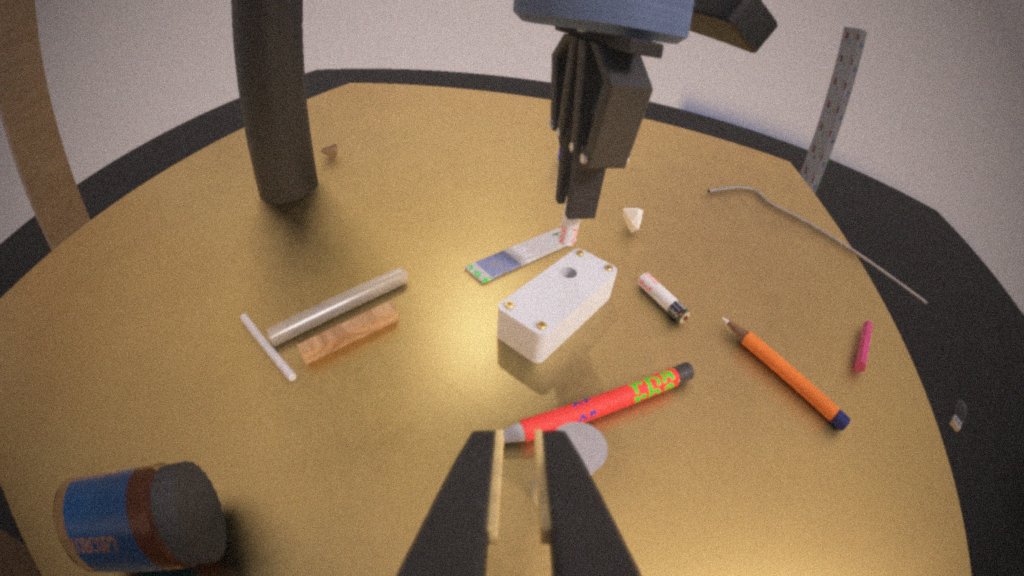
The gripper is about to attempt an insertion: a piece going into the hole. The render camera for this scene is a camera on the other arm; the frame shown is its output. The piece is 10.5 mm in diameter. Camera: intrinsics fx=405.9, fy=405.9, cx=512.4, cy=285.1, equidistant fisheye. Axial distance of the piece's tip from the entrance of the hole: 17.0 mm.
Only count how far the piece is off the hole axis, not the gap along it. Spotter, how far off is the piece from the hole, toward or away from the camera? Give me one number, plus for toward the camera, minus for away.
-8.3 mm
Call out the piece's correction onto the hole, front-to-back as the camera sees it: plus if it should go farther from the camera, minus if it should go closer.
-8.3 mm
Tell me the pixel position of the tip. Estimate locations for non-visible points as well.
(566, 240)
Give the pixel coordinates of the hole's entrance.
(568, 272)
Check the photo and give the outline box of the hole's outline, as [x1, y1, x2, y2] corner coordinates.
[558, 266, 577, 278]
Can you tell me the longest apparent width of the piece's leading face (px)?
17
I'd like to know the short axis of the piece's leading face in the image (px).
10
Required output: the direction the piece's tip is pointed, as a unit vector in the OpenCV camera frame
[-0.09, 0.68, 0.72]
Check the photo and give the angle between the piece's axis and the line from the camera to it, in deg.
51.1
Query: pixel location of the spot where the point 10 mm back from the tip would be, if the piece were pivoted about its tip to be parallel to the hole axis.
(568, 226)
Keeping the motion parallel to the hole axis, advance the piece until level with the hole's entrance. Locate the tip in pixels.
(562, 263)
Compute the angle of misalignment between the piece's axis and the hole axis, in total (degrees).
6.9
